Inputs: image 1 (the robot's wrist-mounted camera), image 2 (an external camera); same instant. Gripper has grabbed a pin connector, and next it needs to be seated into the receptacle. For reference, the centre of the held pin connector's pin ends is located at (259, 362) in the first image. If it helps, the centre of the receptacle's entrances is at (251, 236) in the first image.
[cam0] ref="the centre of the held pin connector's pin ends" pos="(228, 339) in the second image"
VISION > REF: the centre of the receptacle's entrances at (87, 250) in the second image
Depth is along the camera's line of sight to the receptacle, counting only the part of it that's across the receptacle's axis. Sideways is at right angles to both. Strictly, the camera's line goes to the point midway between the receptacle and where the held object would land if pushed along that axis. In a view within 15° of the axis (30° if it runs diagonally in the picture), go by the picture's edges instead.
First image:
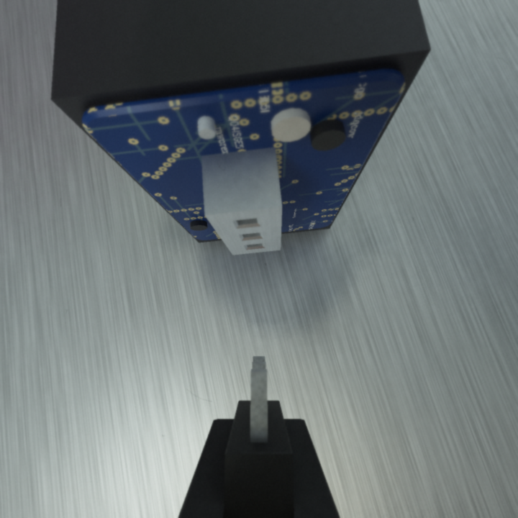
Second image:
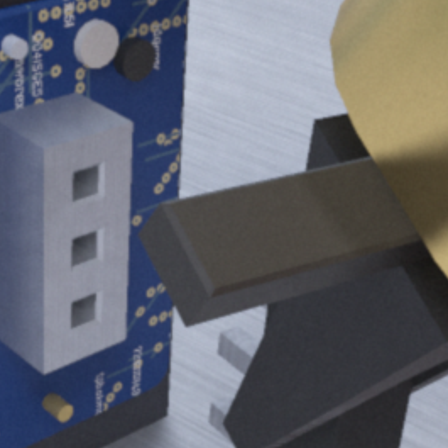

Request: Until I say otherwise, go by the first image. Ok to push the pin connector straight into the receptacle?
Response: No. Tilt the pin connector's back end 5° right, pivoting on its leading end. Turn it 4° counterclockwise, as seen from its back end. Move the pin connector 1 mm right and 1 mm away from the camera. Then push it straight in.
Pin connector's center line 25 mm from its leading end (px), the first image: (259, 469)
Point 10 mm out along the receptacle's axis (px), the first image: (254, 270)
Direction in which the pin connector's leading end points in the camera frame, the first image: [0.00, -0.98, 0.20]
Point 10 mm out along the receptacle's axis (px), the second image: (125, 275)
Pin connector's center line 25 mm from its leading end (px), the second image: (342, 429)
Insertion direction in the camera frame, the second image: [-0.66, -0.36, 0.67]
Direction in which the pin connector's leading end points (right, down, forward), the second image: [-0.58, -0.38, 0.72]
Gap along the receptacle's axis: 35 mm
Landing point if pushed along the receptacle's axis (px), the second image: (83, 244)
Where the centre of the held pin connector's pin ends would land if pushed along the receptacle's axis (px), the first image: (247, 235)
